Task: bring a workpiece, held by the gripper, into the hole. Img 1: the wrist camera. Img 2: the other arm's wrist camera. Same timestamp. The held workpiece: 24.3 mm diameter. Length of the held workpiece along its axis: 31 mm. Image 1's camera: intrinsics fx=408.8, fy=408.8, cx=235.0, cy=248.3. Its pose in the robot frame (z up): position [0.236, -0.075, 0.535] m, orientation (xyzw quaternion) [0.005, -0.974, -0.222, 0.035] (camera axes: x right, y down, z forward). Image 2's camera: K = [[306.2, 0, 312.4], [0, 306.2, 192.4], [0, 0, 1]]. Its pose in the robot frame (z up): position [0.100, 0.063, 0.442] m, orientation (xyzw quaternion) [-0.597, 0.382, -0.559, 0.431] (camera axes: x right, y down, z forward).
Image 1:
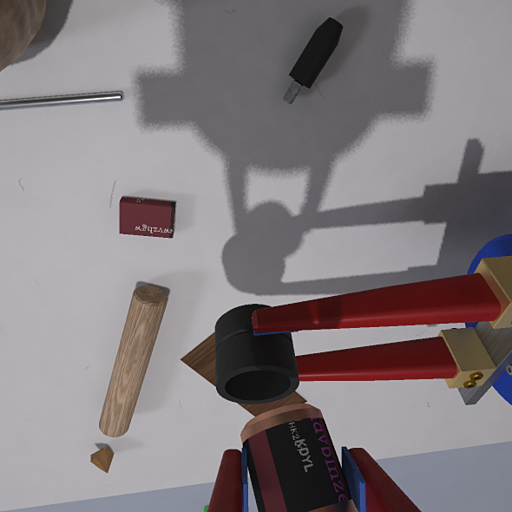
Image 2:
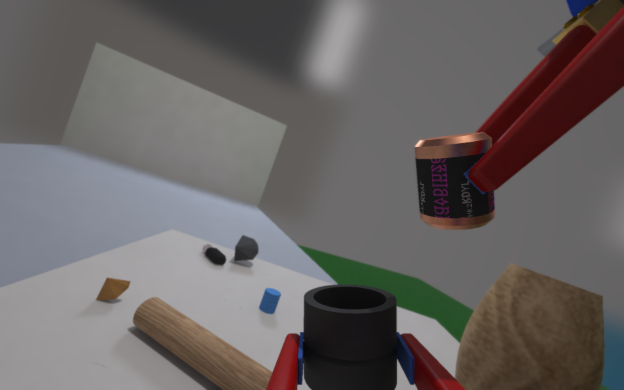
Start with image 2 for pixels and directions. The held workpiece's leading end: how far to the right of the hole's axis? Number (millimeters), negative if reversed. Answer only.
+38

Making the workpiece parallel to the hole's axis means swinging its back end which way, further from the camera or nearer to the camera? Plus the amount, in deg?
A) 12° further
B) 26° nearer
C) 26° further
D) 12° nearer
A

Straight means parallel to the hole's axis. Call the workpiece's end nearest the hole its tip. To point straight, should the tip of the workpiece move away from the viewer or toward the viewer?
toward

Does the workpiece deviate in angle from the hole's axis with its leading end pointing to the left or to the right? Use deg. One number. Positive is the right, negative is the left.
+4

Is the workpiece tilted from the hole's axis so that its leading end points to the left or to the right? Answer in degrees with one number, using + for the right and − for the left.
+4
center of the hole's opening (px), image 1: [257, 386]
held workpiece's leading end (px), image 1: [278, 416]
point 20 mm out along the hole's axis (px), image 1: [262, 437]
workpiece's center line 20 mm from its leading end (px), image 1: [301, 494]
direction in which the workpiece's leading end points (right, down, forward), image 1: [-0.24, -0.78, 0.58]
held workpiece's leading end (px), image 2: [456, 221]
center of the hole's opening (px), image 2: [349, 296]
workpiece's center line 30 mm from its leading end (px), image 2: [451, 138]
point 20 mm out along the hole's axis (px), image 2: [349, 242]
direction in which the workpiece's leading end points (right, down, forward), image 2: [0.13, 0.98, 0.16]
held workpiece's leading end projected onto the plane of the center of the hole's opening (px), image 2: [457, 299]
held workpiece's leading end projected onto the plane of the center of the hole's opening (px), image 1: [268, 333]

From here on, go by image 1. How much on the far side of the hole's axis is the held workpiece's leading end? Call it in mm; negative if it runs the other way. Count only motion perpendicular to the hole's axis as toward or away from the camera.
-38

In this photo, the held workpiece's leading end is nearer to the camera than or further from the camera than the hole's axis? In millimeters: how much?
nearer, 38 mm
